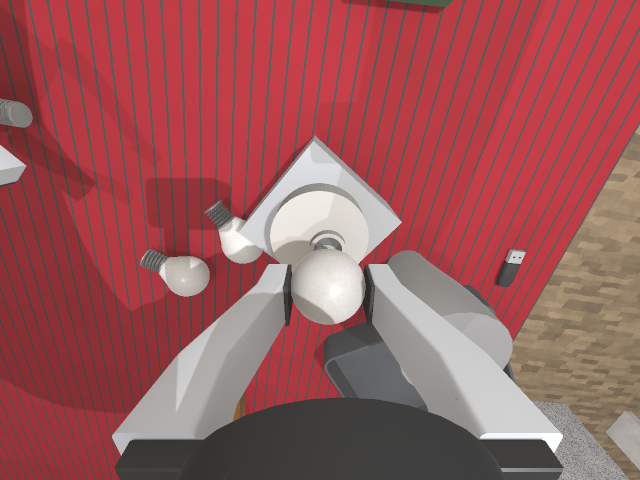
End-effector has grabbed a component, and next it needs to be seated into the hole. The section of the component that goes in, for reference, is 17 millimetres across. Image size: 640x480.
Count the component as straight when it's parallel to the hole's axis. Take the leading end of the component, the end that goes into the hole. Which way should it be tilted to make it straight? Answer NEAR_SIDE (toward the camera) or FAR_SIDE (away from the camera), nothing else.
NEAR_SIDE

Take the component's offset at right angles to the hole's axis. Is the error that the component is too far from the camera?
Yes

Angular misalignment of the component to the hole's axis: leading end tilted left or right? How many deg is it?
left, 1 degree
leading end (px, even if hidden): (326, 257)
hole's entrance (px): (327, 250)
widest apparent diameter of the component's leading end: 26 px
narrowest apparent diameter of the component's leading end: 24 px
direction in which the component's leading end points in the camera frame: [0.00, -0.30, 0.95]
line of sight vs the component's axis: 21 degrees
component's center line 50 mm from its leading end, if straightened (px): (328, 310)
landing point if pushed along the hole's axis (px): (325, 253)
